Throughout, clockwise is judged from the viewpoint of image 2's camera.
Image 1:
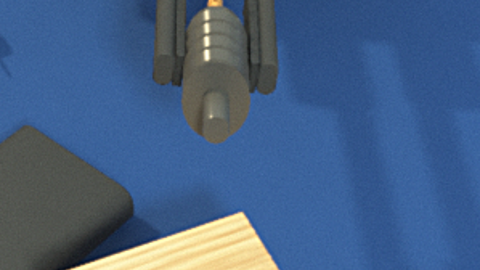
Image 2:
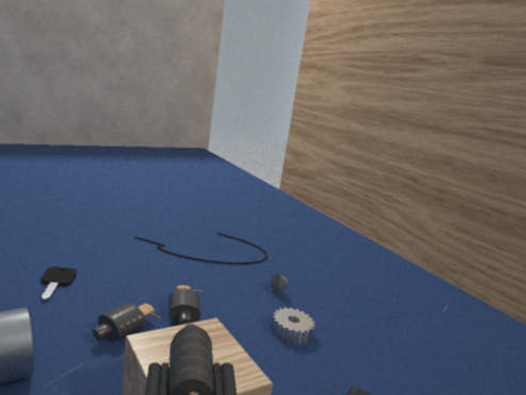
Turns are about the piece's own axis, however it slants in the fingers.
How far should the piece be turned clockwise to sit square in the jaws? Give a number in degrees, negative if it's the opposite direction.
-6

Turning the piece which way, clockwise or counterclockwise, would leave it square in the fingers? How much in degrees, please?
counterclockwise, 6°

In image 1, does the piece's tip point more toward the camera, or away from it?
toward
